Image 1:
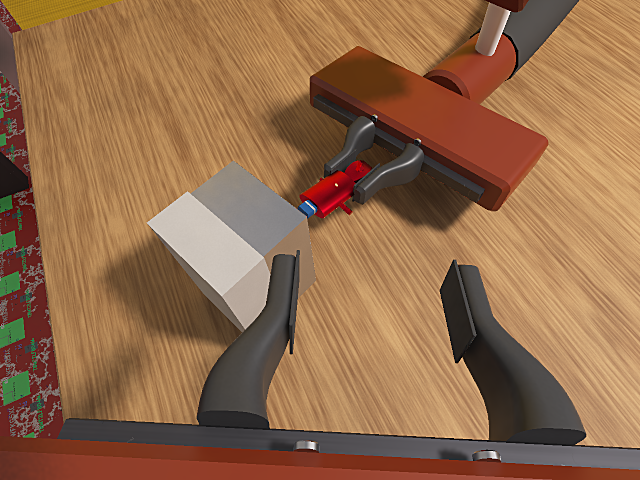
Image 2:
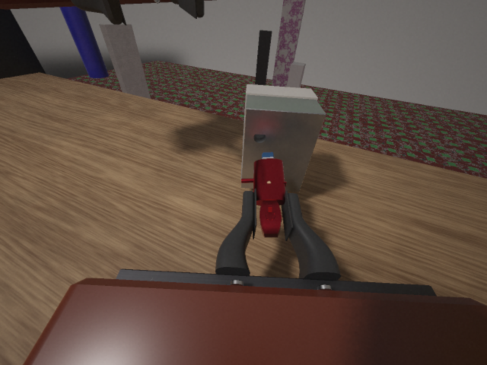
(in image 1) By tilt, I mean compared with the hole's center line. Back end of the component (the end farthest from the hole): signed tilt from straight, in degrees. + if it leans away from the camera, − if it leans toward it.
12°

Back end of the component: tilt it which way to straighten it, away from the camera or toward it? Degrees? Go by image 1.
Toward the camera, 12°

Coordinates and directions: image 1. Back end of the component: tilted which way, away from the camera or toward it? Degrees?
Away from the camera, 12°

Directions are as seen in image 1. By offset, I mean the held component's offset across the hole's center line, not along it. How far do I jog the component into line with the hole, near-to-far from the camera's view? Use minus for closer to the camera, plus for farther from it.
-9.0 mm

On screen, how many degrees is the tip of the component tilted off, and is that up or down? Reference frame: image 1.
5°, up

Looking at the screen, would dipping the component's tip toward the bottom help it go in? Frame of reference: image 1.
Yes
